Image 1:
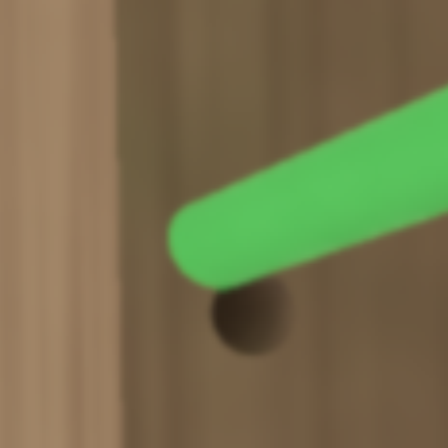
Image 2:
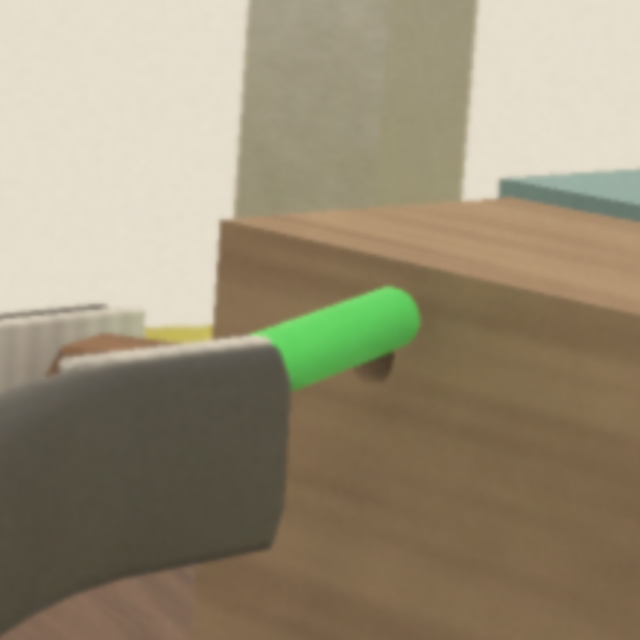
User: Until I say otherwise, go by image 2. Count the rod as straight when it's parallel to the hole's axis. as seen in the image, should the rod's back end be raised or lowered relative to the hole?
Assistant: it should be raised.

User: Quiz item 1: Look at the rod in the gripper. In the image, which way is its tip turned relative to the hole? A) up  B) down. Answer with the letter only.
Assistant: A

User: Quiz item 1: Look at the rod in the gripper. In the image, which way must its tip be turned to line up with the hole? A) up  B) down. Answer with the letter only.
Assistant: B

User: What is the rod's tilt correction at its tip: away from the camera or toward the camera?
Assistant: The tip needs 19° toward the camera.

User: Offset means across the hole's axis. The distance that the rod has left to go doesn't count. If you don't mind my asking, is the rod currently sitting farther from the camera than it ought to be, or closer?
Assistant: closer

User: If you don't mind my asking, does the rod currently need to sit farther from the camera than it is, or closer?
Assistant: farther

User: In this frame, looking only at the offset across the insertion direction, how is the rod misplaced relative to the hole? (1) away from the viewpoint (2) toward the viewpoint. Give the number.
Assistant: 2

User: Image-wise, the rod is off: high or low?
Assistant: High
